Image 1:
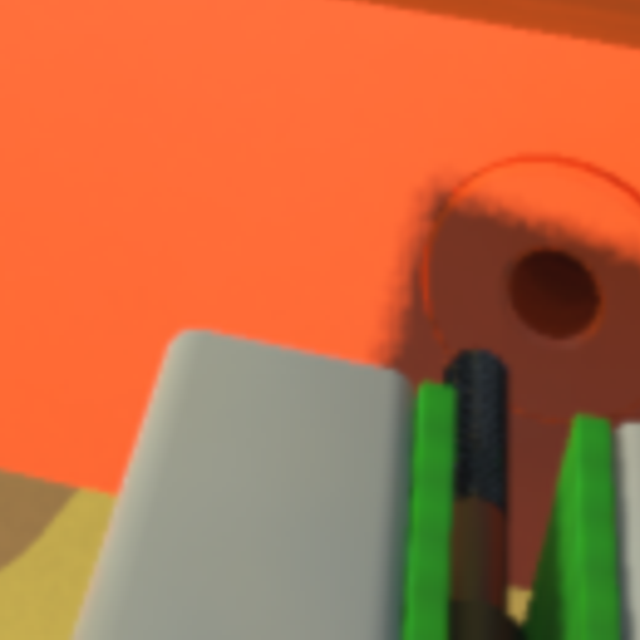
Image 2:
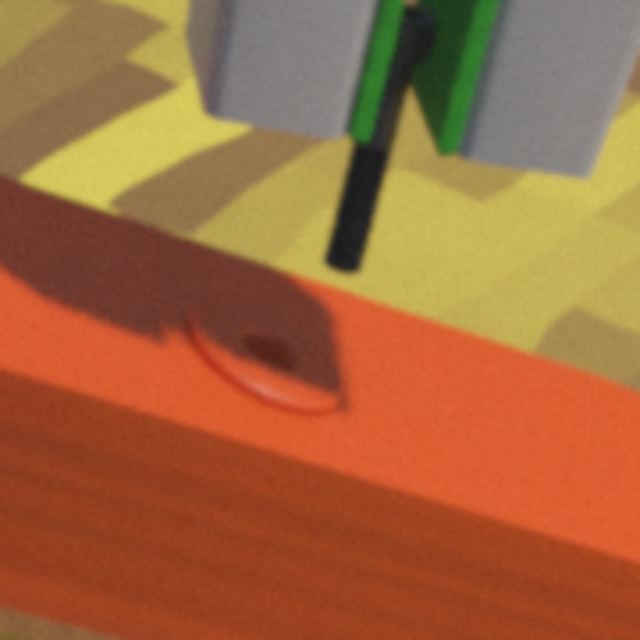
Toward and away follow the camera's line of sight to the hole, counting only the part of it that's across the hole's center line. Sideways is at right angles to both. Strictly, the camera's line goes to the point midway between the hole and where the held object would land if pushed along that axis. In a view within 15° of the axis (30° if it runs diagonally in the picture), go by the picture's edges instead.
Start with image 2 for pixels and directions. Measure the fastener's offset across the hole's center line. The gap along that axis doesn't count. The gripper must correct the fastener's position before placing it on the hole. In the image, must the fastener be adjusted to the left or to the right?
To the left
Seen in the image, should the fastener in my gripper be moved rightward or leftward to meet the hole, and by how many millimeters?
Leftward, 1 mm
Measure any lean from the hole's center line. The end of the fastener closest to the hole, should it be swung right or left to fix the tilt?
It should be swung left.
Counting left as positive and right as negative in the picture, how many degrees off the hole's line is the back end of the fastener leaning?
16°
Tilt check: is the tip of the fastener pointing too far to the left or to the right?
right
